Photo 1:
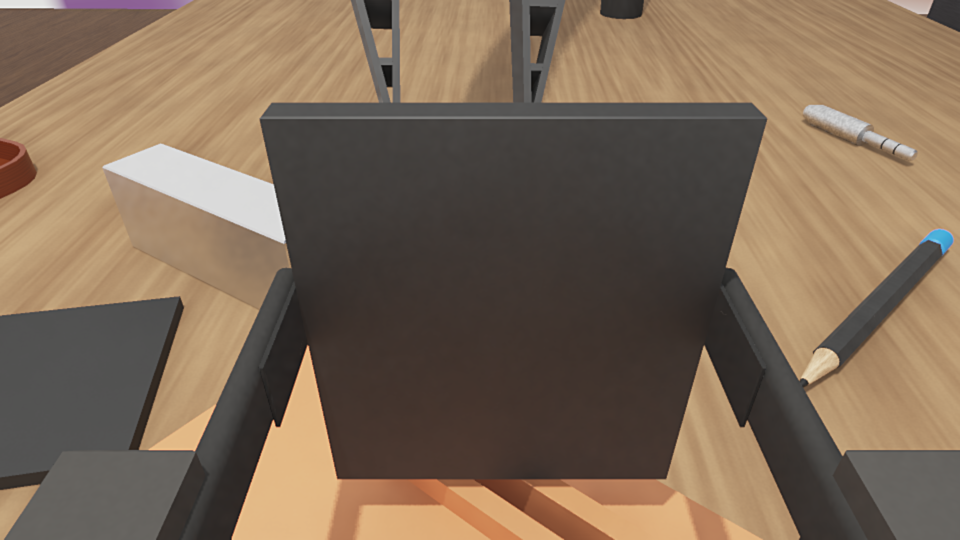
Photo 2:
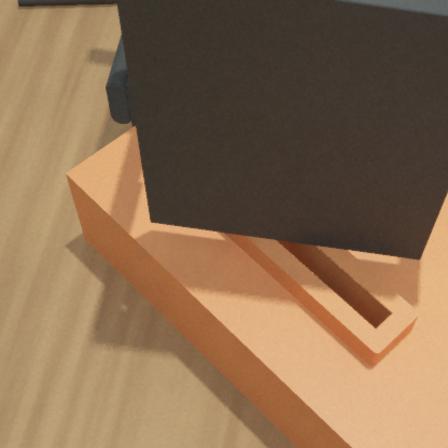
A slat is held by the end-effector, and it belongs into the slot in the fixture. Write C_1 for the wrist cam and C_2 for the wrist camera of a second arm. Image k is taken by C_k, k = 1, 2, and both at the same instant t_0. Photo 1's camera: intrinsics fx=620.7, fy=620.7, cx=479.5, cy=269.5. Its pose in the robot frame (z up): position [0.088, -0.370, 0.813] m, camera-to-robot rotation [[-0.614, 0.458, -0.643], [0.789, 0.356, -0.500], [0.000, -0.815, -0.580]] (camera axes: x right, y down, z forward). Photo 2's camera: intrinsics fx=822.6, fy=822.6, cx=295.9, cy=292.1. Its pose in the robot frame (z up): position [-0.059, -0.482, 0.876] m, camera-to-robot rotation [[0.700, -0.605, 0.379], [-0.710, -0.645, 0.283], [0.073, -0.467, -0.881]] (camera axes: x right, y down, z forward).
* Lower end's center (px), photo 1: [501, 468]
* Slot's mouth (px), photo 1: [503, 482]
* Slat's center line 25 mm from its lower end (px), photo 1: [504, 379]
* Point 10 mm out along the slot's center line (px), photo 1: [504, 450]
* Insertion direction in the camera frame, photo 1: [0.00, 0.81, 0.58]
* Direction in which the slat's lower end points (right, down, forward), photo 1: [0.00, 0.81, 0.58]
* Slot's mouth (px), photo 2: [285, 233]
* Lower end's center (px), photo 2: [286, 232]
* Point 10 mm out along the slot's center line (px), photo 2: [287, 210]
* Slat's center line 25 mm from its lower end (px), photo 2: [294, 170]
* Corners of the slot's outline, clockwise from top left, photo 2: [186, 159], [203, 147], [392, 312], [375, 328]
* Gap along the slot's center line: 3 mm
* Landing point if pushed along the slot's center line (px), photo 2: [286, 238]
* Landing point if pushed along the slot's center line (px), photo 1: [500, 476]

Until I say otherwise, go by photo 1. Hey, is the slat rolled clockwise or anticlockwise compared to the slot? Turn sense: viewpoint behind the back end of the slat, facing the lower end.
Anticlockwise

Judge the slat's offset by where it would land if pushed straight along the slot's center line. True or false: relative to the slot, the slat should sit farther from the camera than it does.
False

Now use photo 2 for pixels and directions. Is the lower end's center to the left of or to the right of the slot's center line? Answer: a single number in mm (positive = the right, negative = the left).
0
